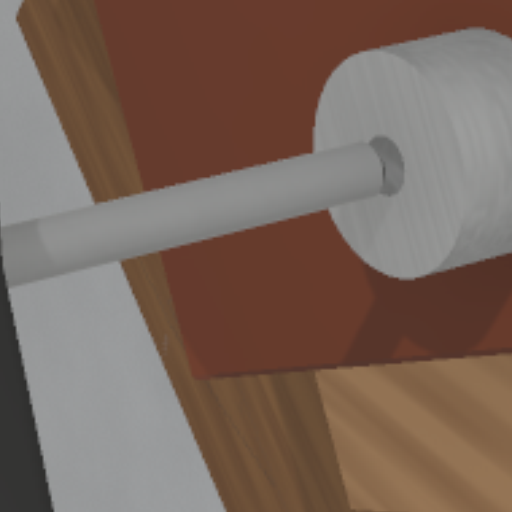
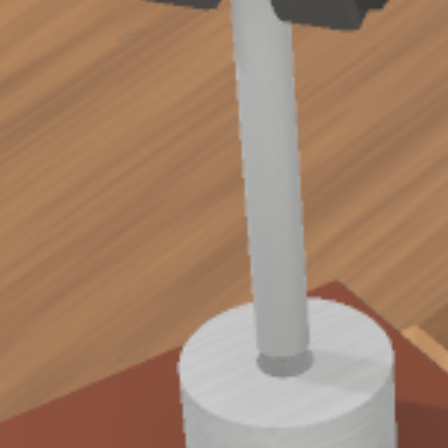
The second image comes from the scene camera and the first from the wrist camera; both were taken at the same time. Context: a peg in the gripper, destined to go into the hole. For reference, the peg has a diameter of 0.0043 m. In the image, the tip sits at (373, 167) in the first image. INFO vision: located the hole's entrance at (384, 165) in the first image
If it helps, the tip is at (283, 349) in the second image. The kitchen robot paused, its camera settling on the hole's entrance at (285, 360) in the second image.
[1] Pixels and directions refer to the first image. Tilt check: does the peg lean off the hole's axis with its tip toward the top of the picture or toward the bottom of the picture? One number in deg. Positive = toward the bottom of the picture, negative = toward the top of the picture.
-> 0
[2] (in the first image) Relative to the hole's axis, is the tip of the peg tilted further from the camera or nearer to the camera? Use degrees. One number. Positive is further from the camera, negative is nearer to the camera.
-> 0
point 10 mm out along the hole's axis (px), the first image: (270, 193)
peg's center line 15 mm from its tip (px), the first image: (199, 210)
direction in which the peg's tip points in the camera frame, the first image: [0.93, -0.23, 0.27]
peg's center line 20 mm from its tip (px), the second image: (269, 137)
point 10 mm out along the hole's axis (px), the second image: (278, 258)
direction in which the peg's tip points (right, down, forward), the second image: [0.09, 0.74, 0.66]
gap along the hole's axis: 0.1 cm
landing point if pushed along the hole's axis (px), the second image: (284, 360)
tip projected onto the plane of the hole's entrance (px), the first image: (384, 164)
